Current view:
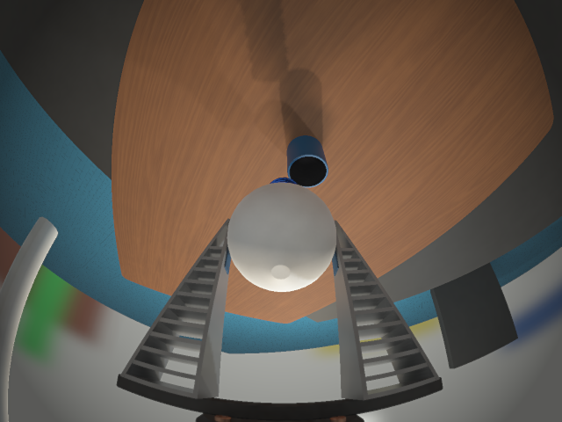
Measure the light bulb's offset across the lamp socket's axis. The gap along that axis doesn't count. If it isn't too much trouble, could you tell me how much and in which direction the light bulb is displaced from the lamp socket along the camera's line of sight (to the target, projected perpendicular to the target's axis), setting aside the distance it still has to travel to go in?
9.8 mm away from the camera

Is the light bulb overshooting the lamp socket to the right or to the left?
left

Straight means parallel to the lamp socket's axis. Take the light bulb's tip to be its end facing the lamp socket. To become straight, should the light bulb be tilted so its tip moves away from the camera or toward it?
It should be tilted so its tip moves toward the camera.
